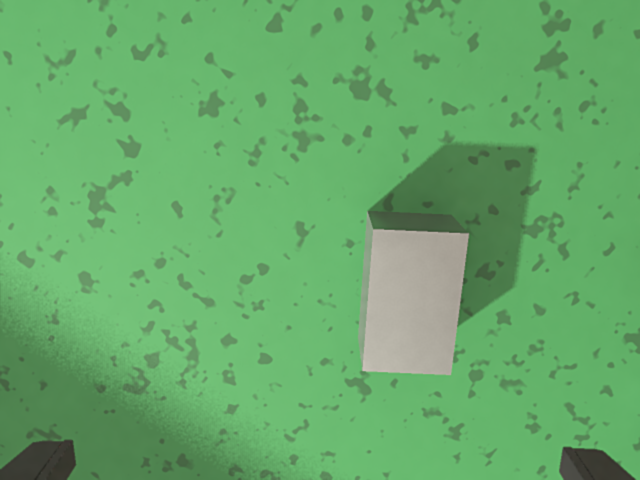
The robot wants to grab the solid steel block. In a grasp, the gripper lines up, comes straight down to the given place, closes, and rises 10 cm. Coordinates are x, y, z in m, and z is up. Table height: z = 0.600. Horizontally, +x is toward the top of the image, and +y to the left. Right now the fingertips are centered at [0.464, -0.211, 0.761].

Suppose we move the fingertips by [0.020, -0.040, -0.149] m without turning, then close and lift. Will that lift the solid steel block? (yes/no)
no
